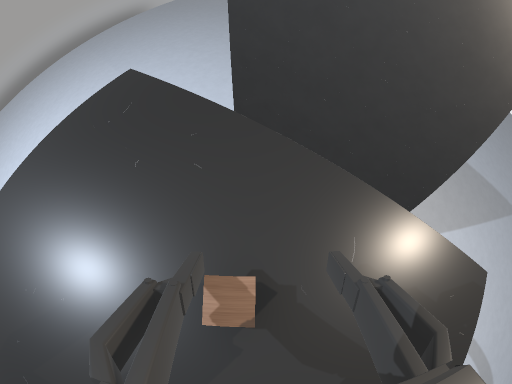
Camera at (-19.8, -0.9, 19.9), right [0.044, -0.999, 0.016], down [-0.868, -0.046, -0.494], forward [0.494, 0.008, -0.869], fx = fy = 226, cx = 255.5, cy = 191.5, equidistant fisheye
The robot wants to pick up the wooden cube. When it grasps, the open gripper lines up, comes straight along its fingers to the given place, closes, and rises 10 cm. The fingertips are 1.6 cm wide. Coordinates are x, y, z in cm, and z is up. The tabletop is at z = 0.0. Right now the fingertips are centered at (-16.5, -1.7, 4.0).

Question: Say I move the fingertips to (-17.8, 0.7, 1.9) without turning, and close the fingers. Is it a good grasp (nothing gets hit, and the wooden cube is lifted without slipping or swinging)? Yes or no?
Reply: Yes

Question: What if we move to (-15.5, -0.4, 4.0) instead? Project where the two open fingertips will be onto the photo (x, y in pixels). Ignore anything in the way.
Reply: (187, 247) and (309, 248)

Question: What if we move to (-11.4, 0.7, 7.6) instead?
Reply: (170, 172) and (302, 173)
